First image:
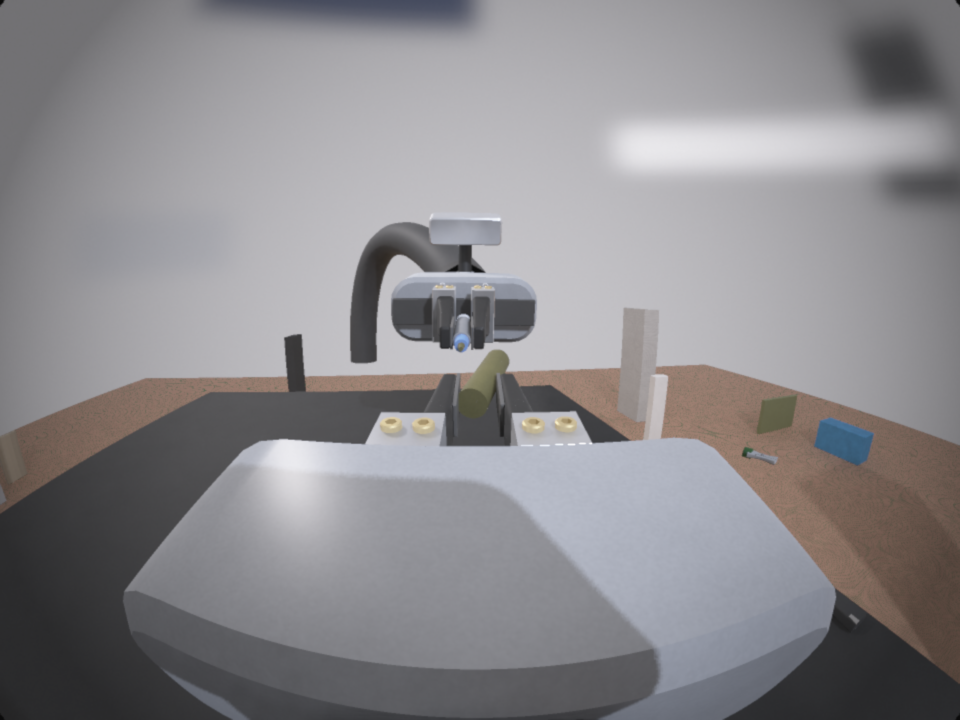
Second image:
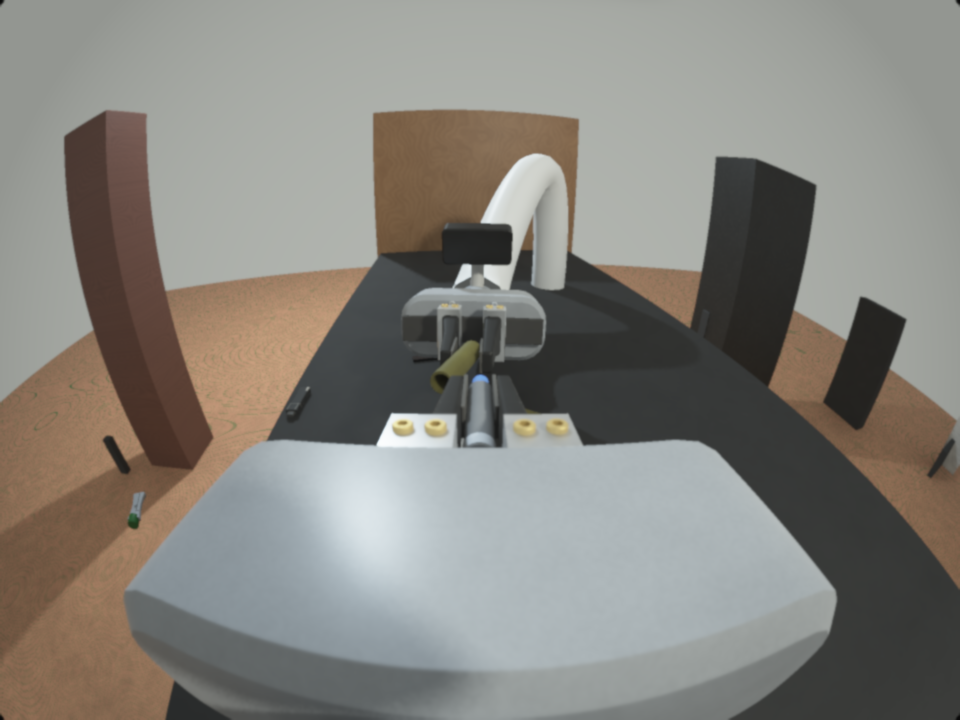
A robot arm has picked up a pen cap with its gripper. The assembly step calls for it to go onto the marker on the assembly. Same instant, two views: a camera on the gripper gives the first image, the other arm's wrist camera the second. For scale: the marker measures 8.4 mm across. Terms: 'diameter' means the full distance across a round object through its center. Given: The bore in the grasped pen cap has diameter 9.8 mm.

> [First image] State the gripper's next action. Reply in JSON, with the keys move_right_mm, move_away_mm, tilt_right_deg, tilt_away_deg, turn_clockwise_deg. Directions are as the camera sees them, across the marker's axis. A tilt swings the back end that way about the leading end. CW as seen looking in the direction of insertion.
{"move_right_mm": -19.0, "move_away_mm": -6.4, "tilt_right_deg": 14, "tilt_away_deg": 2, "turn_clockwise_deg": 0}
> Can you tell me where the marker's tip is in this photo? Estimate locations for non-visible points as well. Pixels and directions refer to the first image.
[460, 349]
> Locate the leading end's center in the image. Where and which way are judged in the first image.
[497, 360]
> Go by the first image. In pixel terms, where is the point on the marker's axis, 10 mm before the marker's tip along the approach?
[460, 354]
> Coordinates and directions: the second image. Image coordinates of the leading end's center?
[441, 382]
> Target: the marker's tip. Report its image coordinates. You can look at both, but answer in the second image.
[480, 377]
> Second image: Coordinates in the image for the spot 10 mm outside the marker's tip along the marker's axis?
[480, 370]
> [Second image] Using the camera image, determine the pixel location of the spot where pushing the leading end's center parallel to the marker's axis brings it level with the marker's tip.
[440, 386]
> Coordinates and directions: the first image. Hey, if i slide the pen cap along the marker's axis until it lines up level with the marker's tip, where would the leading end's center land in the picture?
[497, 358]
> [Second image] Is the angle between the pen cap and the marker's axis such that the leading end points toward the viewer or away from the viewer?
away
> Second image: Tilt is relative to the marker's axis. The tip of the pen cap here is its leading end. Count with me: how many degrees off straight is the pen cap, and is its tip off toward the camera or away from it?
3 degrees, away from the camera.
